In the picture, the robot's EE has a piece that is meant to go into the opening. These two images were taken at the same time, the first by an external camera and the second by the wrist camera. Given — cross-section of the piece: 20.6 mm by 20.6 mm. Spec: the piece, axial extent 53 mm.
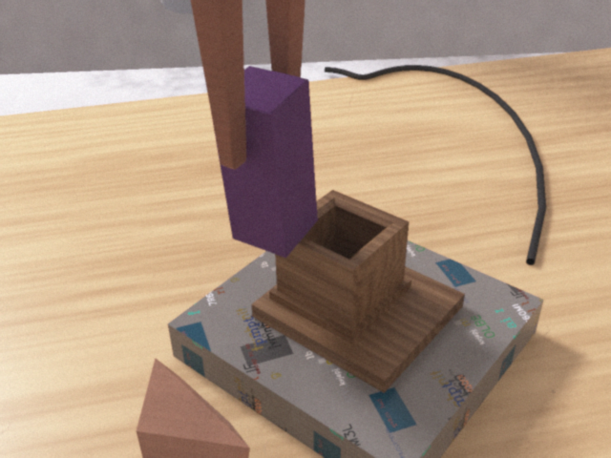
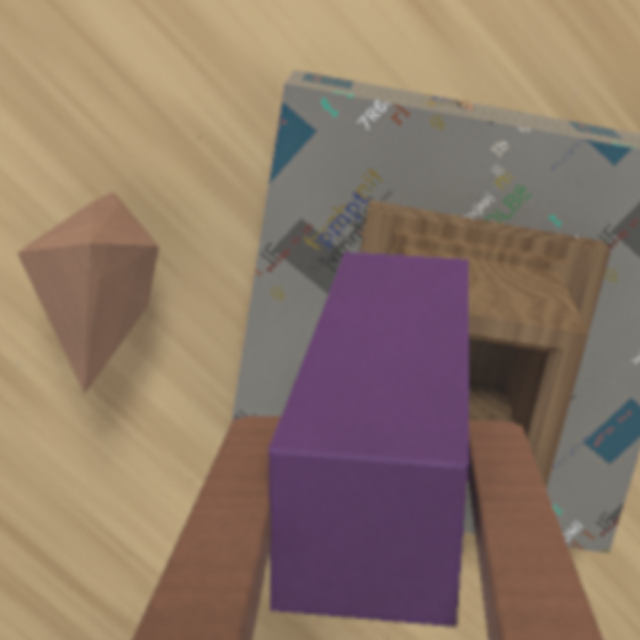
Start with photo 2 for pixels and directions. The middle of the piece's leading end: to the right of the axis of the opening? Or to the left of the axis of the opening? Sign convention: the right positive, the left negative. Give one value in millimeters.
-11.0

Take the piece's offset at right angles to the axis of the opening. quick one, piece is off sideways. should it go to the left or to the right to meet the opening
to the right

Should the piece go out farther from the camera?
Yes

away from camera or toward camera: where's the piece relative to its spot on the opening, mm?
toward camera, 19.5 mm

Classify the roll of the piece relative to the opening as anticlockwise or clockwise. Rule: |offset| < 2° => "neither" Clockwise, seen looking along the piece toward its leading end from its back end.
Anticlockwise

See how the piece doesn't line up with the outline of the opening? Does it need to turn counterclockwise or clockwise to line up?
clockwise

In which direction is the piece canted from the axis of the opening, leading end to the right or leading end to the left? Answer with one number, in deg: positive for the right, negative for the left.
5.2

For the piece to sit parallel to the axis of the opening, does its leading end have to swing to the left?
Yes
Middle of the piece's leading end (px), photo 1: [275, 230]
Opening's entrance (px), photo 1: [342, 226]
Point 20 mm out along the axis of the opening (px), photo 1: [343, 176]
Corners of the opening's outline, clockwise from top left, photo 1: [296, 230], [335, 201], [386, 223], [349, 254]
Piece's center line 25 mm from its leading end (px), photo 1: [268, 169]
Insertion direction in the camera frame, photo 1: [0.02, 0.81, 0.59]
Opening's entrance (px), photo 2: [478, 401]
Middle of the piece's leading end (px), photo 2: [404, 311]
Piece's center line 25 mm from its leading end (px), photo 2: [390, 392]
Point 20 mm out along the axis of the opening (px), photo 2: [491, 475]
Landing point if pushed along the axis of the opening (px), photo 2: [404, 308]
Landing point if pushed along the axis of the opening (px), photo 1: [275, 232]

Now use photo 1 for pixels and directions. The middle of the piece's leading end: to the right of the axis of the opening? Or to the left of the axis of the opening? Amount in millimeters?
22.2 mm left

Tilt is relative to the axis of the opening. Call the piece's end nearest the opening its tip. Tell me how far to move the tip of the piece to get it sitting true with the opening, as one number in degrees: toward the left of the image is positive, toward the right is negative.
2.6°

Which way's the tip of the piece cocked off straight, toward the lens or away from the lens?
Away
